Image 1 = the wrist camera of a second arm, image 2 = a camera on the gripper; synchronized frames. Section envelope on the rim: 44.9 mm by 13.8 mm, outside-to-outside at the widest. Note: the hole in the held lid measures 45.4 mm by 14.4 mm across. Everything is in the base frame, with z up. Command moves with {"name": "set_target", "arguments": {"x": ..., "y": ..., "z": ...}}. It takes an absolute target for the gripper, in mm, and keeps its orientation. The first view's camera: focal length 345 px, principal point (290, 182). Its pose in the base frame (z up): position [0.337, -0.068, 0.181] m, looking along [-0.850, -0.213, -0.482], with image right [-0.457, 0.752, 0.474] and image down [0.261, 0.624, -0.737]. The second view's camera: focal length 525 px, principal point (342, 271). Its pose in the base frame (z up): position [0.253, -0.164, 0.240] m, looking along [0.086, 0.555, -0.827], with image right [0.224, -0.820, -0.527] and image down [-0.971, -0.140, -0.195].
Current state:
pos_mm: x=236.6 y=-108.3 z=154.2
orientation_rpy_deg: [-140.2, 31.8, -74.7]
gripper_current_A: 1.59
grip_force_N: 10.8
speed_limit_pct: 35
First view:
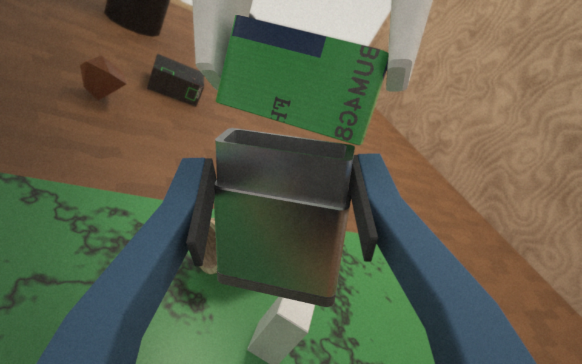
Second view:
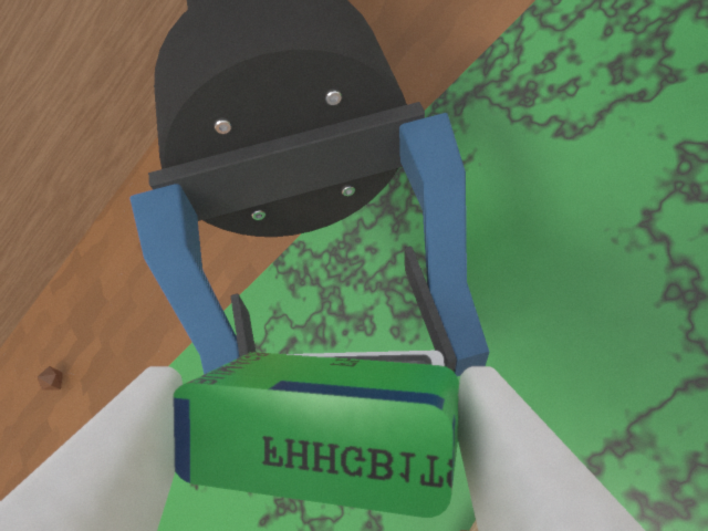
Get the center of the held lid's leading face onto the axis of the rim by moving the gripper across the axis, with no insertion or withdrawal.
{"name": "set_target", "arguments": {"x": 240.3, "y": -107.2, "z": 154.1}}
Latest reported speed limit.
35%
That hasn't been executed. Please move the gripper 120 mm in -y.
{"name": "set_target", "arguments": {"x": 236.6, "y": -228.3, "z": 154.2}}
